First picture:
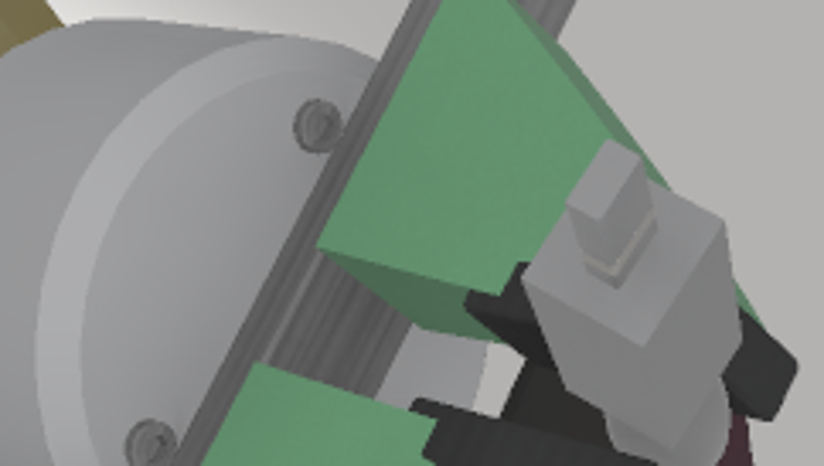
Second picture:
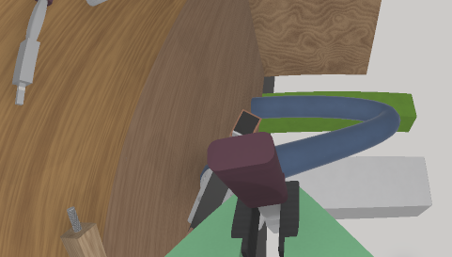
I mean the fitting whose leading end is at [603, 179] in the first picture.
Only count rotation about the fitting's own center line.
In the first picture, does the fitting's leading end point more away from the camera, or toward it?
Toward

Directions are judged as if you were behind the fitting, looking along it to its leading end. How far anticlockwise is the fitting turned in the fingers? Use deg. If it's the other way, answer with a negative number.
7
